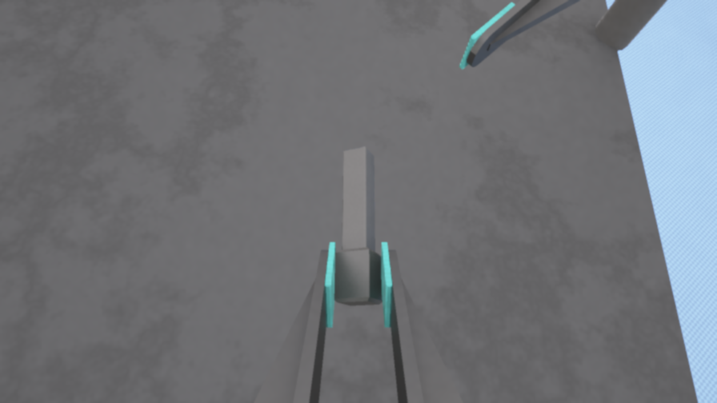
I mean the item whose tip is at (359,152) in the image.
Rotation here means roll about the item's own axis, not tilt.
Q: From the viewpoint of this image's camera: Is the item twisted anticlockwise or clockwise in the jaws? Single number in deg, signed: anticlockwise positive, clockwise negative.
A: 23

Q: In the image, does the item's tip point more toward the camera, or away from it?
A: Away

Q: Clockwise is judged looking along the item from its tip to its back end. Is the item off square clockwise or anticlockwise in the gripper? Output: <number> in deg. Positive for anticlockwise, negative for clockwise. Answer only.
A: -23

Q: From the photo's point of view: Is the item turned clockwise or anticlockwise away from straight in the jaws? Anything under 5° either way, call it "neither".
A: Anticlockwise

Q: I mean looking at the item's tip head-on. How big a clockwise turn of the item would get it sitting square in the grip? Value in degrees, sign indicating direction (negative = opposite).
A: -23
